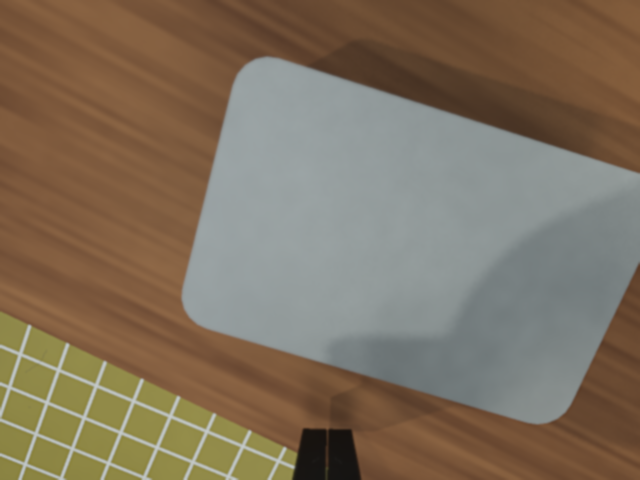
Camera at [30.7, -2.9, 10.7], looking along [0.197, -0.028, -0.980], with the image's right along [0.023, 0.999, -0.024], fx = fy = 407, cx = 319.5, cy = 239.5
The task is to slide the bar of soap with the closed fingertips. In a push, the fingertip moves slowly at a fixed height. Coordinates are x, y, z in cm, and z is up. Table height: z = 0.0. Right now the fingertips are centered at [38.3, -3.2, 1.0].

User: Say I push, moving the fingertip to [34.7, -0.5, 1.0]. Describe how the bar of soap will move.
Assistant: It slides, and turns counterclockwise by about 20° (seen from above).
